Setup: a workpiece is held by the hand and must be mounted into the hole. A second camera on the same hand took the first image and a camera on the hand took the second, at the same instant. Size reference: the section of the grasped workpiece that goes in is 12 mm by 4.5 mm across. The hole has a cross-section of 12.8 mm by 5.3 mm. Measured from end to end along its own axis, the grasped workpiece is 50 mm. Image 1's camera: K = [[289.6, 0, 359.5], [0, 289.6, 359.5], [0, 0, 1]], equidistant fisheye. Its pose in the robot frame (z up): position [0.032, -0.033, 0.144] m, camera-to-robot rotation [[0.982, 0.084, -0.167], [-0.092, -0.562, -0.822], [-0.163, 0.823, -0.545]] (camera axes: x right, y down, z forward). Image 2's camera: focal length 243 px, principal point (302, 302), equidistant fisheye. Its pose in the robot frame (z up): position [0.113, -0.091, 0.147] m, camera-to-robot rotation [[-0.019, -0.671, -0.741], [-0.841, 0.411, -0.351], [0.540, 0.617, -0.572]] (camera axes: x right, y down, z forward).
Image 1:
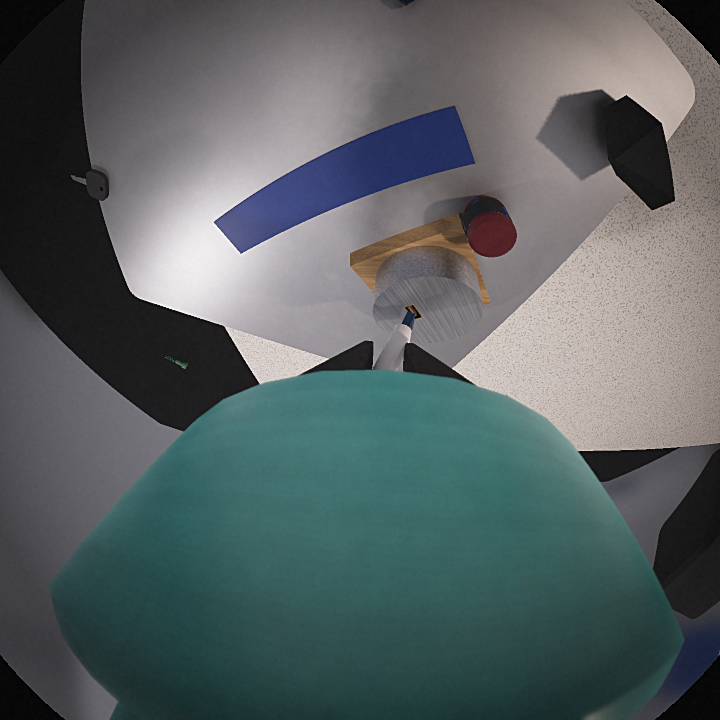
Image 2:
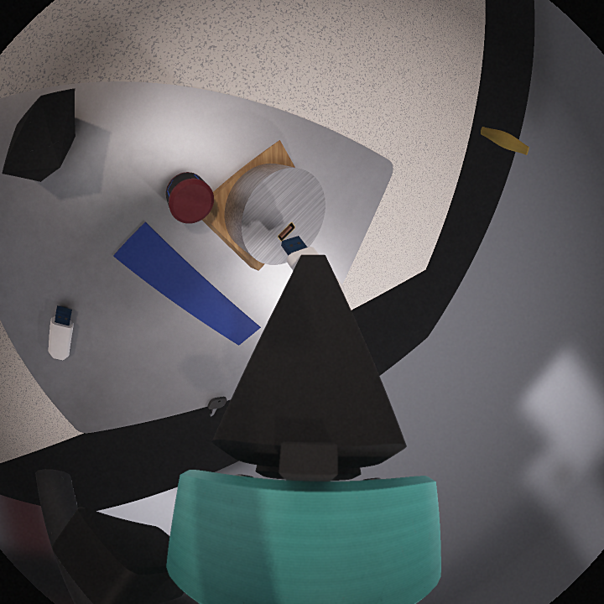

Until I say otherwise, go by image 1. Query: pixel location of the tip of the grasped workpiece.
(410, 319)

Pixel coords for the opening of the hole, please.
(413, 312)

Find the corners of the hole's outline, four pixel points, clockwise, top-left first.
(404, 307), (413, 304), (422, 317), (413, 319)

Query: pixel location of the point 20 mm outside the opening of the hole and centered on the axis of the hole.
(413, 342)

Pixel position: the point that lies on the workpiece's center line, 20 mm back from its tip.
(397, 346)

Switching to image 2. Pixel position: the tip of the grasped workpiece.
(289, 240)

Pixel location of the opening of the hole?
(286, 231)

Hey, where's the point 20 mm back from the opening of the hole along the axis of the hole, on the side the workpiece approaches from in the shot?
(307, 243)

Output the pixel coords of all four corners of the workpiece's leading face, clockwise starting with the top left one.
(281, 240), (298, 235), (297, 240), (280, 245)

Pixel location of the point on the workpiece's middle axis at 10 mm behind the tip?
(298, 251)

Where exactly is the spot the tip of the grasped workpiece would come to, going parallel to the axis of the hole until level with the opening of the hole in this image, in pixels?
(282, 236)

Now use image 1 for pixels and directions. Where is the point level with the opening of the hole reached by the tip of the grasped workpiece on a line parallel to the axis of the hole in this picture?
(410, 308)

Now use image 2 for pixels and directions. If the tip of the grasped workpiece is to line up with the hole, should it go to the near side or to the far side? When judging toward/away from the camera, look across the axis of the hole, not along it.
Far side

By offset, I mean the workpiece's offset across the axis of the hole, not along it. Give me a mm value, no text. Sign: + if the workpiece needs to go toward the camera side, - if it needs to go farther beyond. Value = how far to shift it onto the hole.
-1

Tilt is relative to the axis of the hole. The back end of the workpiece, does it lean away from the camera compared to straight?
Yes

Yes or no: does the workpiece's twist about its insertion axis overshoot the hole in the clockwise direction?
Yes

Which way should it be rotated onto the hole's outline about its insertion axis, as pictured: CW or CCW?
CCW

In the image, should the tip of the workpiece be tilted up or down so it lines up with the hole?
down

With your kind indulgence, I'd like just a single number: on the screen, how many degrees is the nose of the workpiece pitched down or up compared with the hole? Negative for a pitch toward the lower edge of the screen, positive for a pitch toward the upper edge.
+19.0°

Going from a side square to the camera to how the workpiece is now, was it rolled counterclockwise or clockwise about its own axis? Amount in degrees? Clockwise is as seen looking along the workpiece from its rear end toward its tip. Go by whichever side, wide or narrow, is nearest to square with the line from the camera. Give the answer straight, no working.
Clockwise, 32.1°

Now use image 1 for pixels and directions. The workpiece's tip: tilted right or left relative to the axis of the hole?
Right

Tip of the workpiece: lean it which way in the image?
Left

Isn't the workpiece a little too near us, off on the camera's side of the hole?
Yes
